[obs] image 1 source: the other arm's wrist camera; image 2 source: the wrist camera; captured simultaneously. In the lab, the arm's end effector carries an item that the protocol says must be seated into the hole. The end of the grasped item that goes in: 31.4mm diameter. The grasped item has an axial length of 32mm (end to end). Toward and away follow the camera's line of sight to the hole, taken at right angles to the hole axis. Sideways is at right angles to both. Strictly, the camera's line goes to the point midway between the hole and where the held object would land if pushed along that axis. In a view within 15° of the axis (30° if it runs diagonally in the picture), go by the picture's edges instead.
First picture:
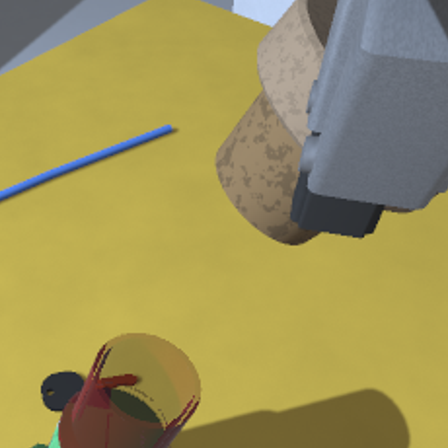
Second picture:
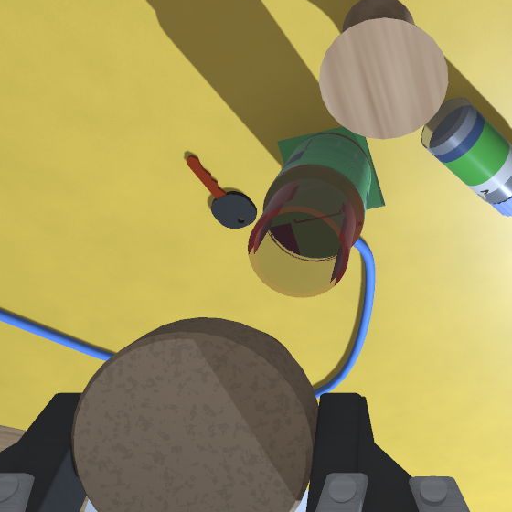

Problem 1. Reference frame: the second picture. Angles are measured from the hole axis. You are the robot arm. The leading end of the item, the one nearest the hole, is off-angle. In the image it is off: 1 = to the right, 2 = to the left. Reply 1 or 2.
1
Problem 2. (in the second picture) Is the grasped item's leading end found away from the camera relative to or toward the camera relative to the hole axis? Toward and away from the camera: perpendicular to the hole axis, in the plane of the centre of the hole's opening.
Toward
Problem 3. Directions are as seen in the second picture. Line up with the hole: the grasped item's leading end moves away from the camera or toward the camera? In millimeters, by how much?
Away, 1.5 mm
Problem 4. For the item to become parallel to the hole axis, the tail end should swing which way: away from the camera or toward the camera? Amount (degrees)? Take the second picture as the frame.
Away, 15°
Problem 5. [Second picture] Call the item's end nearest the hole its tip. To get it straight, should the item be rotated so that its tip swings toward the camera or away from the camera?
Toward the camera
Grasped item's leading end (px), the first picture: (266, 192)
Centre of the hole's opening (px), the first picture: (148, 378)
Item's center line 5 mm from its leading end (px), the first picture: (282, 176)
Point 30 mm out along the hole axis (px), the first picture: (181, 322)
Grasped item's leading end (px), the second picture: (241, 385)
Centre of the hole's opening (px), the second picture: (298, 253)
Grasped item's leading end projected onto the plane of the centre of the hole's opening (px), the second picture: (297, 249)
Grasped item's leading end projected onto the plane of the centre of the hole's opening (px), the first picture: (153, 379)
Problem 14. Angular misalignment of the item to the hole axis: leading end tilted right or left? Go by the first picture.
Left
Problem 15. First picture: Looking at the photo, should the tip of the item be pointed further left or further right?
It should be pointed further right.
